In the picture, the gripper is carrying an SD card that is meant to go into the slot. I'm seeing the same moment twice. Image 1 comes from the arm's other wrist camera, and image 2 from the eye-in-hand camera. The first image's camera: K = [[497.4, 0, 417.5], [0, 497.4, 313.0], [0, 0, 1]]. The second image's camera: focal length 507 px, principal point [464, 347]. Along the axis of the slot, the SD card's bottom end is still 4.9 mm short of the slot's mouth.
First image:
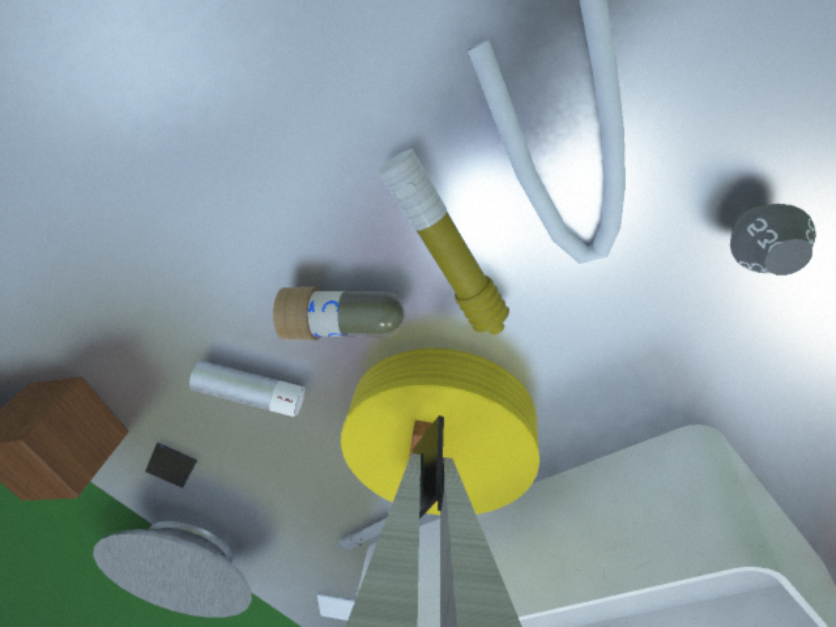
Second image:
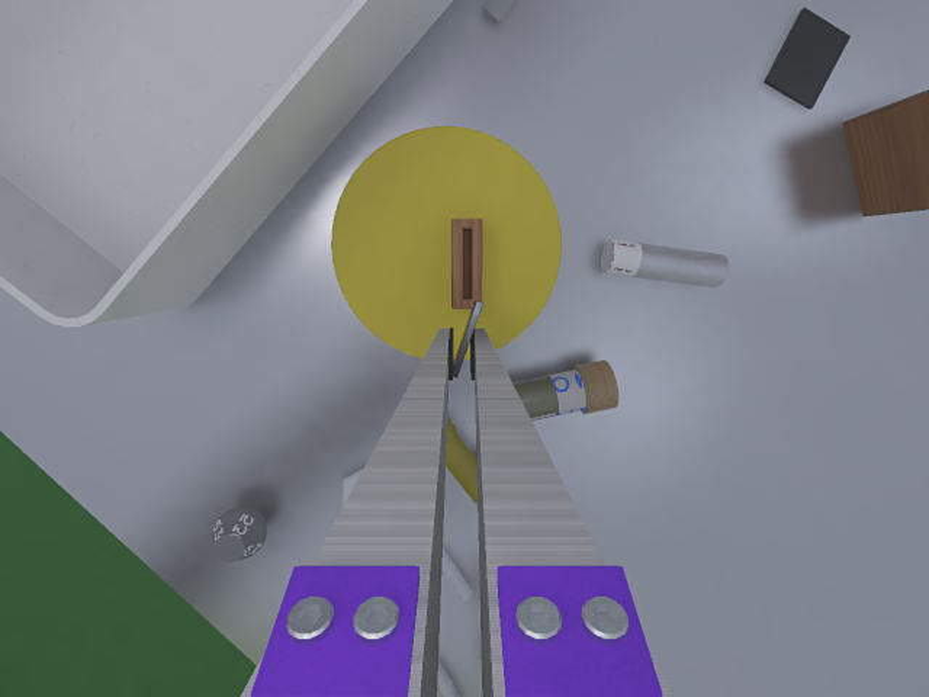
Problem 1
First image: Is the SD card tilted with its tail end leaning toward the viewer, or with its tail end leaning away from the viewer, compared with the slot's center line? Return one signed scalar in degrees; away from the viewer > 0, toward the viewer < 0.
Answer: 4
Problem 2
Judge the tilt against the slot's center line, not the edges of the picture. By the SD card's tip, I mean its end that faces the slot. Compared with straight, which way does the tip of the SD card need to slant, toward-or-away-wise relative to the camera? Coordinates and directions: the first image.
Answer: Away from the camera
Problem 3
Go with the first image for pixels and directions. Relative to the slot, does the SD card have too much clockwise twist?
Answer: Yes.
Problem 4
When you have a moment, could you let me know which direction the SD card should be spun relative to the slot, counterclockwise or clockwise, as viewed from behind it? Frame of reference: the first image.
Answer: Counterclockwise
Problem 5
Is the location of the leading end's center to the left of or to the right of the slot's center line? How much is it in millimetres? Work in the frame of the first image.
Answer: 0.6 mm right
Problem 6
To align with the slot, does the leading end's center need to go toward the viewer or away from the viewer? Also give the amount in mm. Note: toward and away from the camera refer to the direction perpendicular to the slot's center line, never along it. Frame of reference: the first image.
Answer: 24.5 mm away
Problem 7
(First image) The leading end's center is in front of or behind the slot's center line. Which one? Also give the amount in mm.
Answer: 24.5 mm in front
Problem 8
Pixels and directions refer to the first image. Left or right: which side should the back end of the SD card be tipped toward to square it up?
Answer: Left
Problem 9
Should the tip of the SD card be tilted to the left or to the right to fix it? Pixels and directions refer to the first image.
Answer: The tip should be tilted to the right.
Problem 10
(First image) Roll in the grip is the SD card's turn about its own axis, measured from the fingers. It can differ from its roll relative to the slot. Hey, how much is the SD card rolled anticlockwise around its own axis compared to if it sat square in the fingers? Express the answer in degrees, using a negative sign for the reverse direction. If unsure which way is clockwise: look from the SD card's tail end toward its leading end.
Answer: -19
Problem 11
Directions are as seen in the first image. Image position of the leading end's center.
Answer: [427, 433]
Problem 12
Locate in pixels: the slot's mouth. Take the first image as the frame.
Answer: [421, 461]
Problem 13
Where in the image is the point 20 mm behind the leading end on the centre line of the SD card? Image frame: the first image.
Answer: [424, 480]
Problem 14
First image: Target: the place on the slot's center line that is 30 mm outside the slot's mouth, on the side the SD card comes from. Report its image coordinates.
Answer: [410, 528]
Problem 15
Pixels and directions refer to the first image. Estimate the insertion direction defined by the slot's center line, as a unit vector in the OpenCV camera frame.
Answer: [0.14, -0.58, 0.80]
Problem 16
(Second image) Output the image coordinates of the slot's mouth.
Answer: [467, 264]
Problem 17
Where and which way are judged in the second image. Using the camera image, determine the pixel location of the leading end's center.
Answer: [466, 332]
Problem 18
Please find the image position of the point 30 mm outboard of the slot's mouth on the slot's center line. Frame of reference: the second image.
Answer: [476, 264]
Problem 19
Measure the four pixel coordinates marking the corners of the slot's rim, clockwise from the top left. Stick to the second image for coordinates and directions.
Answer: [463, 228], [472, 228], [472, 299], [462, 299]
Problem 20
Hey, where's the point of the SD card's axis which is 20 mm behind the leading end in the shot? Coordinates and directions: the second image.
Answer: [466, 336]
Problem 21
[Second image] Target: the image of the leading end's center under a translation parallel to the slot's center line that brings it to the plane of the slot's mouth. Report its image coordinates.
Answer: [465, 331]
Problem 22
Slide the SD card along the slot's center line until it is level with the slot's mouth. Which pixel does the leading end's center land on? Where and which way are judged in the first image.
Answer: [429, 423]
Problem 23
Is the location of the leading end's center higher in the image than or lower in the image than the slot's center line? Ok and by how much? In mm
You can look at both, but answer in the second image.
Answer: 24.5 mm lower
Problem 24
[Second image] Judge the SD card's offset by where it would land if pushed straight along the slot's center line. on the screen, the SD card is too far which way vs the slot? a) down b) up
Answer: a
